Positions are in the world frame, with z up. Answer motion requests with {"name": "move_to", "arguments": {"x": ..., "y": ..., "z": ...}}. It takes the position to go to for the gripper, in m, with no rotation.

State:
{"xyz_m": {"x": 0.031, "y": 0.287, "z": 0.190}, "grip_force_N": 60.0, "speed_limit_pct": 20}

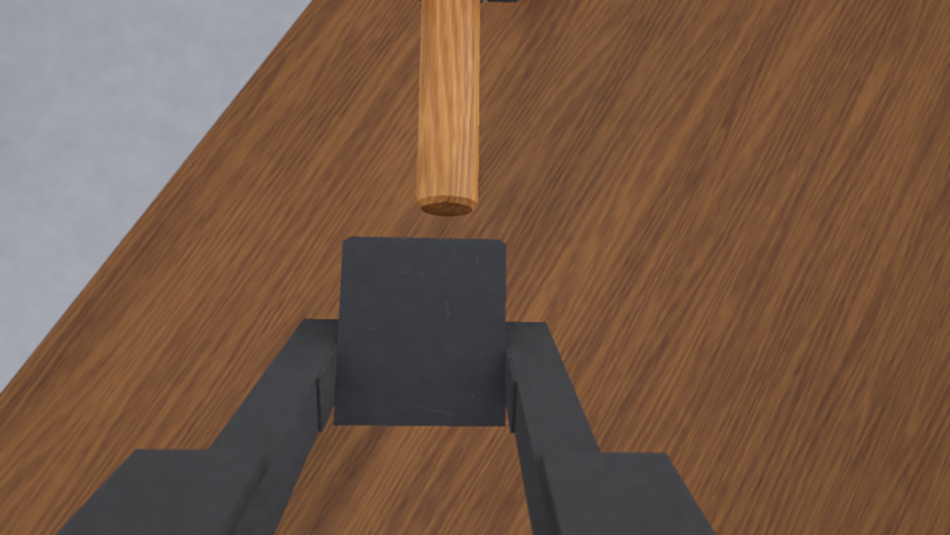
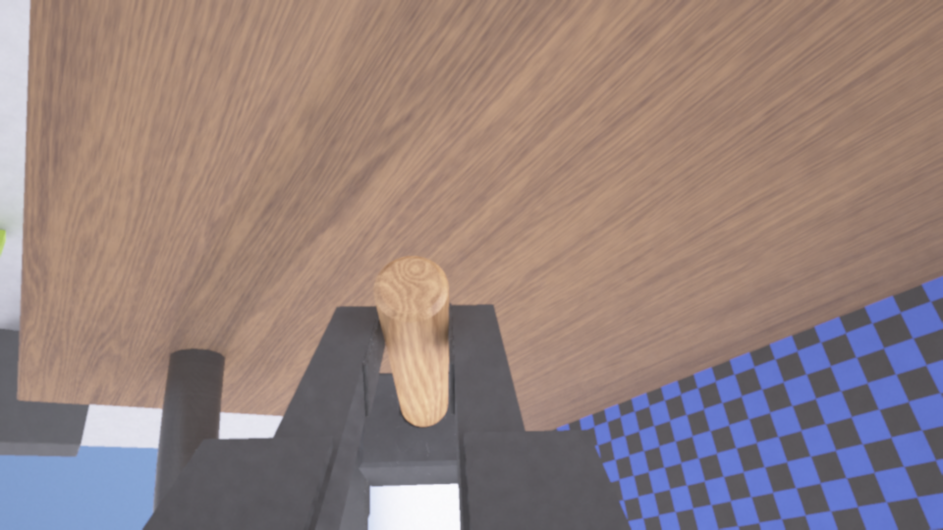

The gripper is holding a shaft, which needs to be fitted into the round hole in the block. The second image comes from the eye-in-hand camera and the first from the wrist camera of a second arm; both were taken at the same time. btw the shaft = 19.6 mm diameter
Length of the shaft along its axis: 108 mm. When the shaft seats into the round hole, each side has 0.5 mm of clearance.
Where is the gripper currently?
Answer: {"x": 0.031, "y": 0.287, "z": 0.190}
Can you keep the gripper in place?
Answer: {"name": "move_to", "arguments": {"x": 0.031, "y": 0.287, "z": 0.190}}
